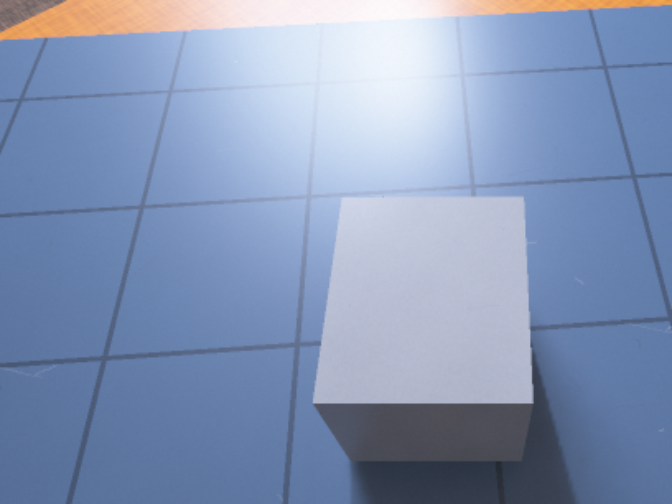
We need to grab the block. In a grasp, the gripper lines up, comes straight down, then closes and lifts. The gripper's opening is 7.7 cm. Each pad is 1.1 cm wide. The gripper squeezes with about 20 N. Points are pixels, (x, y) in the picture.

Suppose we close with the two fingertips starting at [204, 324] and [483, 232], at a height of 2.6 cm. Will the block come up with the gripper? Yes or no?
No
